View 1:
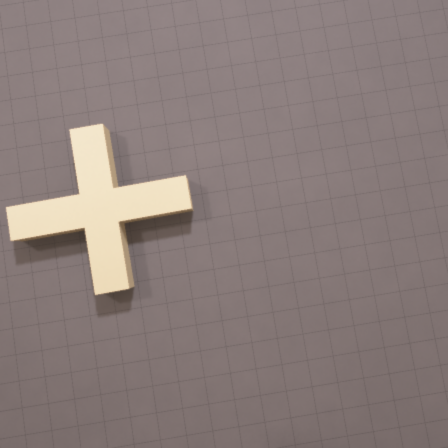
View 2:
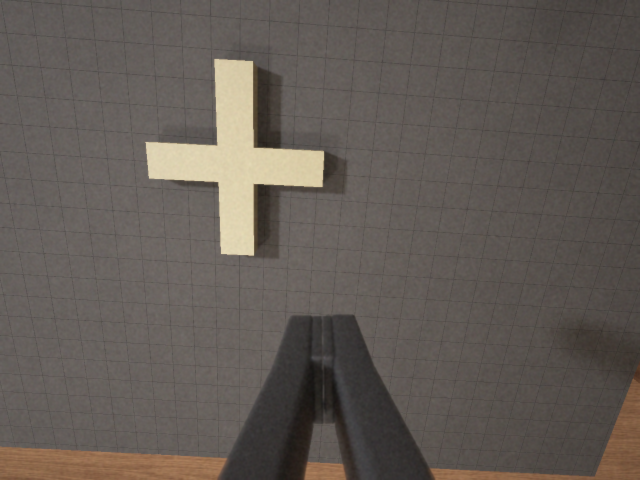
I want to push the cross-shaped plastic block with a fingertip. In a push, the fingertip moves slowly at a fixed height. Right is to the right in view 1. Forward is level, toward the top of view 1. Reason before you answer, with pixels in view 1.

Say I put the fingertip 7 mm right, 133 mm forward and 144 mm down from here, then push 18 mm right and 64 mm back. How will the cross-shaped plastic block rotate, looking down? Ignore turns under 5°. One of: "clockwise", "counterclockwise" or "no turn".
Center of mass: [102, 209]
Path: [76, 107] to [99, 198]
Looking along the push, its line passes 1 mm right of the center of mass.
That leaves almost no lever to turn it.
Answer: no turn
